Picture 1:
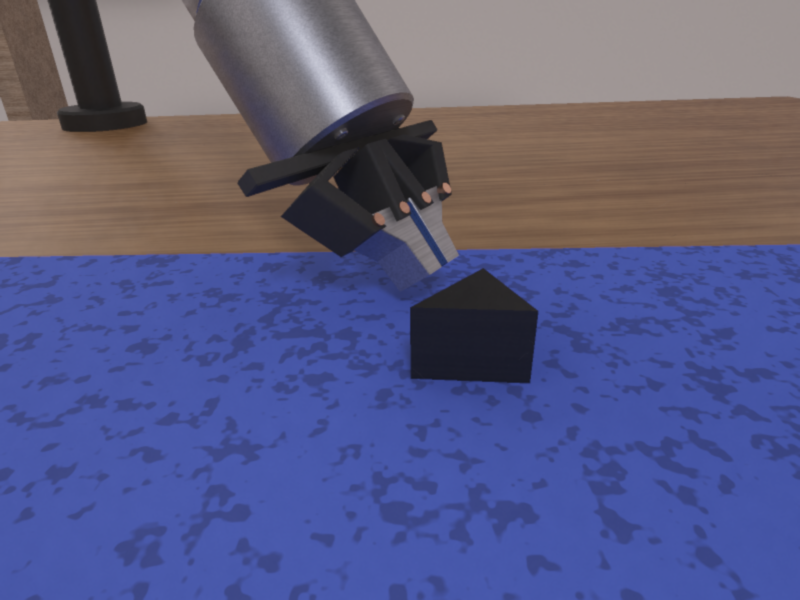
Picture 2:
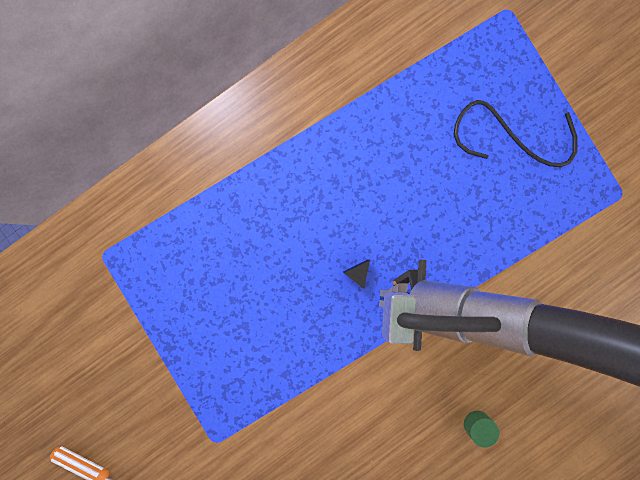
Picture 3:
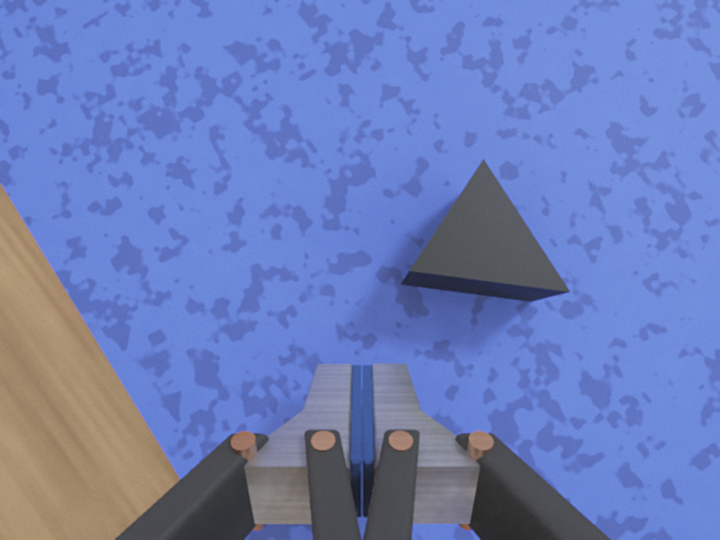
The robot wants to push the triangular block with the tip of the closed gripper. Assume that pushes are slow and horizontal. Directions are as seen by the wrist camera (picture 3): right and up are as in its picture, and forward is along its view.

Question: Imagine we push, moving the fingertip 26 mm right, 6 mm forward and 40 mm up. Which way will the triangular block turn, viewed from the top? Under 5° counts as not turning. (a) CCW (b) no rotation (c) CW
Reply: c

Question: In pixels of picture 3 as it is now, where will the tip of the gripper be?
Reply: [460, 232]

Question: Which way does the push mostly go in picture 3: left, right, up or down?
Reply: up

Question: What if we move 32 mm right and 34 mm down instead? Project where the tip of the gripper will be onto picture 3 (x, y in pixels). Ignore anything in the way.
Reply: [491, 527]

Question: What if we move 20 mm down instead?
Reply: [361, 472]

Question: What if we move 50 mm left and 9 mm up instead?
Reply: [158, 354]

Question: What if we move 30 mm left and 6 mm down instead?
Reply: [239, 417]
